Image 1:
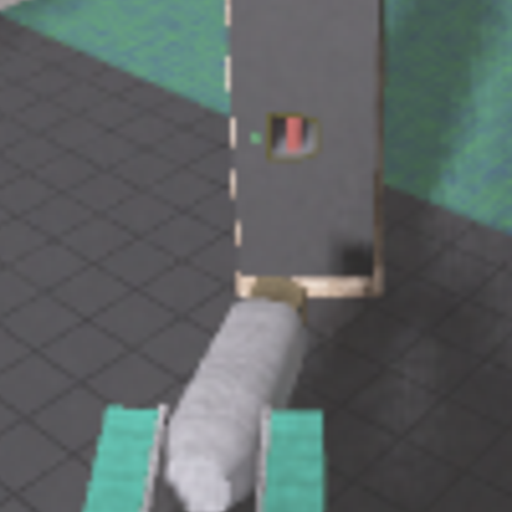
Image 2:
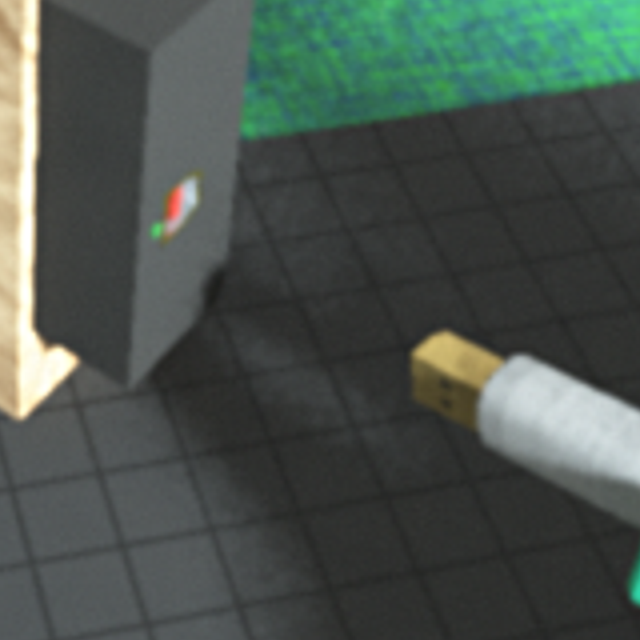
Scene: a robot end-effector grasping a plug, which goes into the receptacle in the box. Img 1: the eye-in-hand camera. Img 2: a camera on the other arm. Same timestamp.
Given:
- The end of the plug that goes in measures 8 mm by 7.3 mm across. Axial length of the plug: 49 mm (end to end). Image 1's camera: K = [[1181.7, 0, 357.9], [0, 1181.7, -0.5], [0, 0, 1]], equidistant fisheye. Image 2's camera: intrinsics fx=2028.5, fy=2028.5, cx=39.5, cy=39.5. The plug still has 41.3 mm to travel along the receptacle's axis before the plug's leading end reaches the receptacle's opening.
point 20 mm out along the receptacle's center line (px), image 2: (299, 267)

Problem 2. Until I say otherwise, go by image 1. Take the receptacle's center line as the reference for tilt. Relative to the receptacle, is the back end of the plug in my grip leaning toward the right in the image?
No

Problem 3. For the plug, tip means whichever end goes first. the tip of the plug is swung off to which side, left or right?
right
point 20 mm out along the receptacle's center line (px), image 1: (288, 199)
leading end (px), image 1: (282, 301)

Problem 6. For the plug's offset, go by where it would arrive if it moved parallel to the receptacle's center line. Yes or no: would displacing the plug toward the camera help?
Yes

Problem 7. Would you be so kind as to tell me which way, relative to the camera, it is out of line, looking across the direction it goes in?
Away from the camera
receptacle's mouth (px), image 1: (292, 136)

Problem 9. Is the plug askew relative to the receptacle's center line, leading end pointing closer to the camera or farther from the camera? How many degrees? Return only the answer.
farther, 12°

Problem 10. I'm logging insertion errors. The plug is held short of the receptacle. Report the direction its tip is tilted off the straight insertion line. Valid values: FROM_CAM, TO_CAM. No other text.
FROM_CAM
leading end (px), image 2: (428, 361)
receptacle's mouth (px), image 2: (181, 204)
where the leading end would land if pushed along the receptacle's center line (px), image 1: (292, 157)
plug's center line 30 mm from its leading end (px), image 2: (620, 459)
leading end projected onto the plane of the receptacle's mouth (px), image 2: (179, 225)

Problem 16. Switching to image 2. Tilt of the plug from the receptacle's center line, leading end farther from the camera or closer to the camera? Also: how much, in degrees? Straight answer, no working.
farther, 15°

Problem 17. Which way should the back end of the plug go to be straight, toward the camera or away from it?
Away from the camera, by 15°.
